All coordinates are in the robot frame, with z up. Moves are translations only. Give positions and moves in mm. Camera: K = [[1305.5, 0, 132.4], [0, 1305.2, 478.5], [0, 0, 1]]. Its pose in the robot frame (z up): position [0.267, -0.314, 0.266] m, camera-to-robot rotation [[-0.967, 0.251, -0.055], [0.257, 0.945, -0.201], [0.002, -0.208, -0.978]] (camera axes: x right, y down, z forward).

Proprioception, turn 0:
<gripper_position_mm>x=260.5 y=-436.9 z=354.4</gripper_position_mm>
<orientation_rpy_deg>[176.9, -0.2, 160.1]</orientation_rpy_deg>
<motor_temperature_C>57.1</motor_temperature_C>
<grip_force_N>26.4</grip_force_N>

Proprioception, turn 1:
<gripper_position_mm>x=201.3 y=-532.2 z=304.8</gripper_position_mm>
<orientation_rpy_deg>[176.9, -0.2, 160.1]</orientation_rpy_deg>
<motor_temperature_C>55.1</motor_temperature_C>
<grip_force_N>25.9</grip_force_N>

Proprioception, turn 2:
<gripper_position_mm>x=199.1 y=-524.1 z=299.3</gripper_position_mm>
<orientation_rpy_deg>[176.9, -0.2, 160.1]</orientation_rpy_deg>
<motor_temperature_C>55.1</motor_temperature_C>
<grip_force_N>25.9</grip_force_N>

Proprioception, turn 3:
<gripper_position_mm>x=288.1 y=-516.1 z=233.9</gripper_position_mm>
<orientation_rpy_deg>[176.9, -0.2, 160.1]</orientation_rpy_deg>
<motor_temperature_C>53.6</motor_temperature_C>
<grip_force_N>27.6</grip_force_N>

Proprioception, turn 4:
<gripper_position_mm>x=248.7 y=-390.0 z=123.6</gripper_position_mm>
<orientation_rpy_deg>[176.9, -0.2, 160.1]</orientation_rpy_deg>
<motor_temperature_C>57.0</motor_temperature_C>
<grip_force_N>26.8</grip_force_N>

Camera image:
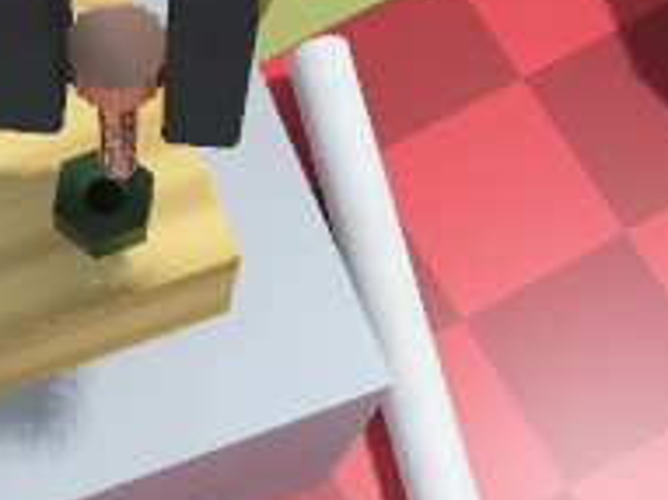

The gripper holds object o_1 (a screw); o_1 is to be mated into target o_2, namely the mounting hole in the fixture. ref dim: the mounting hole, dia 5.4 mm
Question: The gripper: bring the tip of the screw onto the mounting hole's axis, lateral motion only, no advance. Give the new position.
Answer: x=251.6 y=-387.1 z=123.6

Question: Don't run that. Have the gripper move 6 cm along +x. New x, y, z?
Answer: x=308.7 y=-390.0 z=123.6

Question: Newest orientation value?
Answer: [176.9, -0.2, 160.1]
